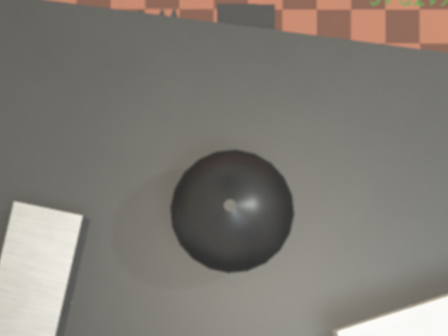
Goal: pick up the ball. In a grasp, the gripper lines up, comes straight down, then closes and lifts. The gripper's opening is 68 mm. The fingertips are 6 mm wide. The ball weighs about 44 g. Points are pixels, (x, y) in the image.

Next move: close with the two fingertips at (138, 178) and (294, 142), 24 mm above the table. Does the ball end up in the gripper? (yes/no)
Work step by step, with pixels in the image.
Way in: clear.
The fingers overlap it by 18 mm from their tips.
They only catch its edge, so the first finger pushes it aside.
Answer: no
